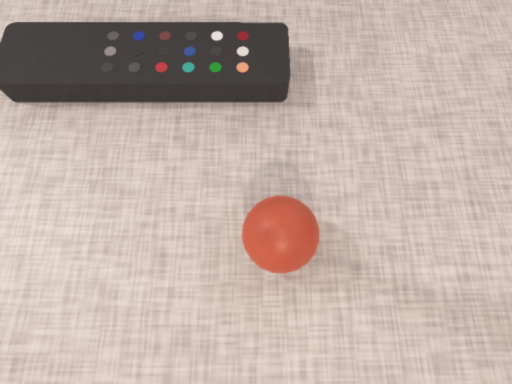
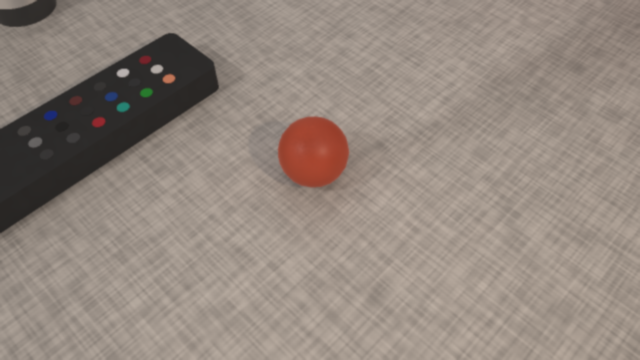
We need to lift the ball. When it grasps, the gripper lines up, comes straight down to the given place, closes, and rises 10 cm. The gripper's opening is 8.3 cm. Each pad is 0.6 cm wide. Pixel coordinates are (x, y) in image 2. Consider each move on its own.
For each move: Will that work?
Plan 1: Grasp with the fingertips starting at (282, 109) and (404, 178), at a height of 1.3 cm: No.
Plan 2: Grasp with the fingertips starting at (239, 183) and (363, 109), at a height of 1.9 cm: Yes.
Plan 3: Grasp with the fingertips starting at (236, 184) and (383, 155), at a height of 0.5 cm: Yes.
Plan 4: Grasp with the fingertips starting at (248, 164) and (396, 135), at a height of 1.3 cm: Yes.
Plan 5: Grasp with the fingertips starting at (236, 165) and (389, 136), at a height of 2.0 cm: Yes.
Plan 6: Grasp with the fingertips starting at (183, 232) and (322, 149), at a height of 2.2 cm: No.
